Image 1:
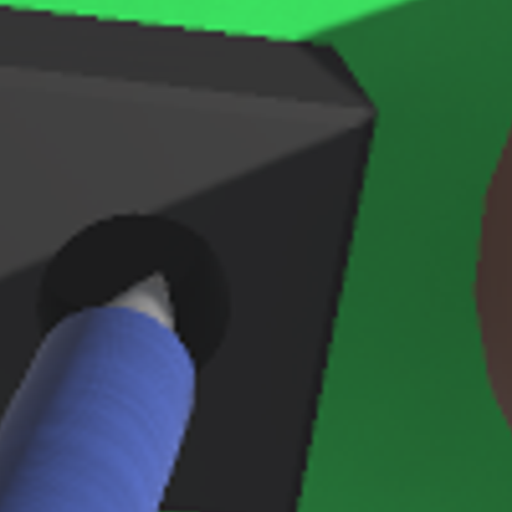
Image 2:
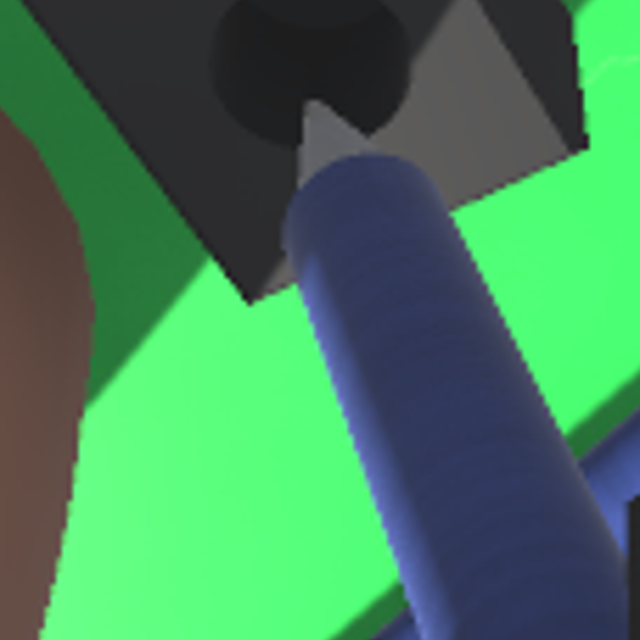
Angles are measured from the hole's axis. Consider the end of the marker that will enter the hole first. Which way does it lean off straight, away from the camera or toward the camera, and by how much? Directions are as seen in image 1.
Away from the camera, 4.0°
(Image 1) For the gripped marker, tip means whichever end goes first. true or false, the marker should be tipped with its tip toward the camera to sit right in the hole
true
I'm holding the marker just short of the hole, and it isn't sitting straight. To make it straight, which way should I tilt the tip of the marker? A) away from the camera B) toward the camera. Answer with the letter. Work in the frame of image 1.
B
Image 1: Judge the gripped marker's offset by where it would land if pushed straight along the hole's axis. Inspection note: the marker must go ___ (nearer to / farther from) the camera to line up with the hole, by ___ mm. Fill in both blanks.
Farther from, 2.5 mm
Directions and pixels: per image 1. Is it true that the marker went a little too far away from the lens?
No
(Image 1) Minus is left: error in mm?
3.1 mm
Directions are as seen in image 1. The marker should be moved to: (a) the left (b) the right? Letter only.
a
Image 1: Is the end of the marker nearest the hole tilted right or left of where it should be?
right
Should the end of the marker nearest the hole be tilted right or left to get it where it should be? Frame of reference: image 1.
left
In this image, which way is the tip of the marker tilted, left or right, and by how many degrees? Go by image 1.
Right, 12.9 degrees
